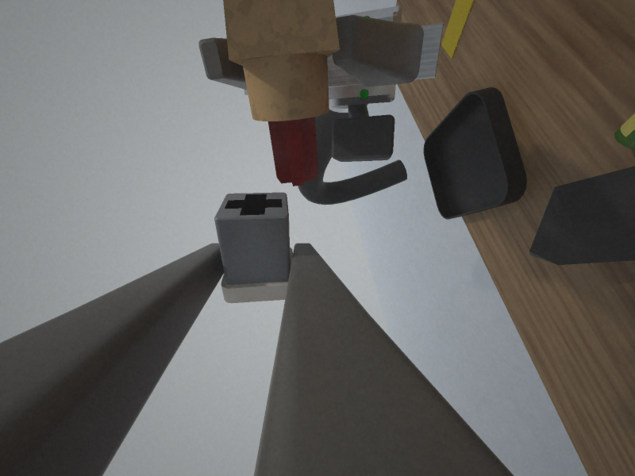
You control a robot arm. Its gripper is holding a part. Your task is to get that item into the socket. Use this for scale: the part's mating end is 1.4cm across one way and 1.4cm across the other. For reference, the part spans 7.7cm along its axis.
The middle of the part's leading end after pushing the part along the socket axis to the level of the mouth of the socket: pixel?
[298, 186]
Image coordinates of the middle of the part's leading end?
[298, 180]
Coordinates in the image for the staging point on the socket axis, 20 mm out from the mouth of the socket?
[247, 129]
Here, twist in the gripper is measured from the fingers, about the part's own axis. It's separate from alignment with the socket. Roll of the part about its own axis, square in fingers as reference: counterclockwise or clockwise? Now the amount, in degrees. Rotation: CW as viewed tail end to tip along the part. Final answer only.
Counterclockwise, 19°
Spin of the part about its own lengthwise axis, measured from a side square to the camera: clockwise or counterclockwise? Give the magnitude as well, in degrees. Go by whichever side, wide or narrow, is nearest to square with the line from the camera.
0°
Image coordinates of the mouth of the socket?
[254, 203]
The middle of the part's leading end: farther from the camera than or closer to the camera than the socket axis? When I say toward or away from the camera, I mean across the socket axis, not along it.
Farther
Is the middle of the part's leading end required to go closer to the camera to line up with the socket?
Yes
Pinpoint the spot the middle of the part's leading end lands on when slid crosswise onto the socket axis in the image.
[253, 195]
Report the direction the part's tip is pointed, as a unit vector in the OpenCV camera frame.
[0.08, 0.85, 0.52]
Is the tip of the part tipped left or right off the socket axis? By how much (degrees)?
Right, 6°
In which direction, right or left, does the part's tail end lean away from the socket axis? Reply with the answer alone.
Left
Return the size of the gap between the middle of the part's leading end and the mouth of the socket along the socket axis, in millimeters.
2.4 mm
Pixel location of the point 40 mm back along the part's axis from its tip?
[281, 31]
